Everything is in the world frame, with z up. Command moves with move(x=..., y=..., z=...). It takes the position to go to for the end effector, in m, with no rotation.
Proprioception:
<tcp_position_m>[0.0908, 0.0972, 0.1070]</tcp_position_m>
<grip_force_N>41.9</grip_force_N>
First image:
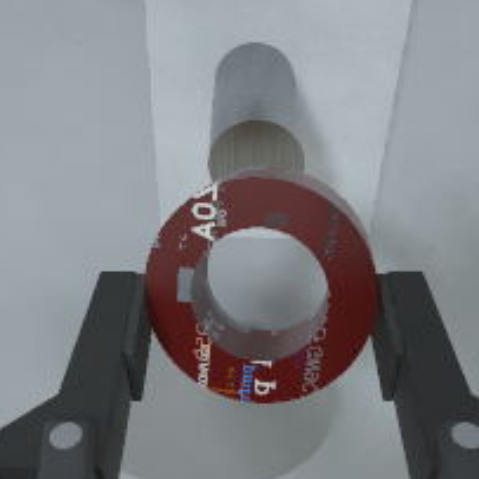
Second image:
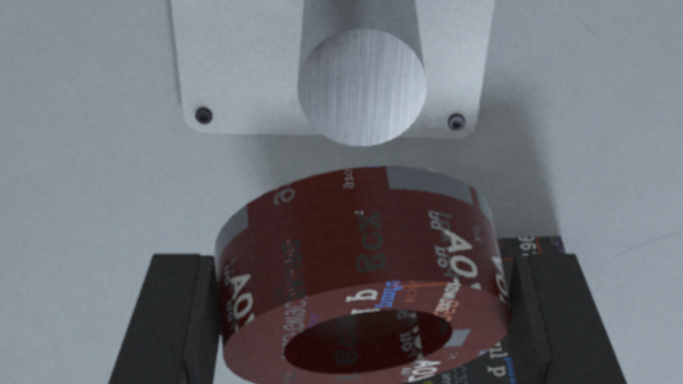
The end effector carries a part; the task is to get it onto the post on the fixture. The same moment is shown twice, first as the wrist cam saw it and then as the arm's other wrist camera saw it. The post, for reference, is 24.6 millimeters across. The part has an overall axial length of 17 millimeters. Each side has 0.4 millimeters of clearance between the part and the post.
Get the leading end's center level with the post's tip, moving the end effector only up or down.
move(x=0.0908, y=0.0972, z=0.0623)
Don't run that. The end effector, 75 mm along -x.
move(x=0.0158, y=0.0972, z=0.1070)
